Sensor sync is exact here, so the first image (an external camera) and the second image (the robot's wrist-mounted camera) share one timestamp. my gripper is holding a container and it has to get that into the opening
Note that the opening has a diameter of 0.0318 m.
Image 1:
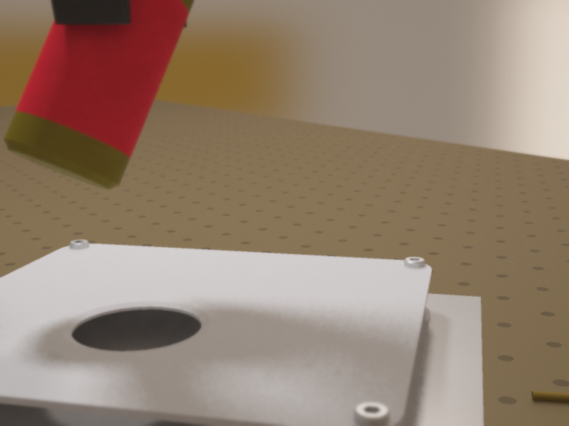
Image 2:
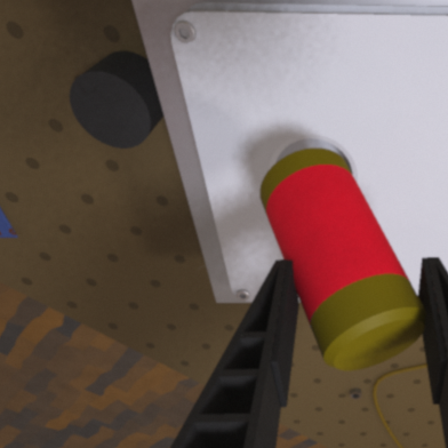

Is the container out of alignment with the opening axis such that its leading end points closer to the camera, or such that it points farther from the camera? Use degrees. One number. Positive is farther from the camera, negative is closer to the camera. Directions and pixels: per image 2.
-13

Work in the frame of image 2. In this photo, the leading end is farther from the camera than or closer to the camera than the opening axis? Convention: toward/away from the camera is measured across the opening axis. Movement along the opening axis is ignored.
closer

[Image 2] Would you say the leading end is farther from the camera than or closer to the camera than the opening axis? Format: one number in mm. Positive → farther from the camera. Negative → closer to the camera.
-18

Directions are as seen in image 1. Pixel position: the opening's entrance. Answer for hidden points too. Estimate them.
(137, 324)

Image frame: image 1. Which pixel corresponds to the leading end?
(59, 170)

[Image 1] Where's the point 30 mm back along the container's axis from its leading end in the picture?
(106, 58)

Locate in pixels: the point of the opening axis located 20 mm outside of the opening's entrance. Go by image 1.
(133, 245)

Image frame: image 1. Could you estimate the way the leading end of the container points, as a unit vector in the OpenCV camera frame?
[-0.35, 0.93, -0.11]

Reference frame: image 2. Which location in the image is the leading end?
(303, 181)

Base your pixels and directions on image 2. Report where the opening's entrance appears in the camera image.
(313, 177)

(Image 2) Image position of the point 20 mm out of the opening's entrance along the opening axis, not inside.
(310, 203)

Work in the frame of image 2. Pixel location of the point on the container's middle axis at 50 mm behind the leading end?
(364, 312)

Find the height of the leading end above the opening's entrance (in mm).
38 mm

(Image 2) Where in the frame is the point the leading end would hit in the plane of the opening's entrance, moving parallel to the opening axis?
(311, 132)

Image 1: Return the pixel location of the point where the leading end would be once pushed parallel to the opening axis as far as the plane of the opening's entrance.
(69, 318)
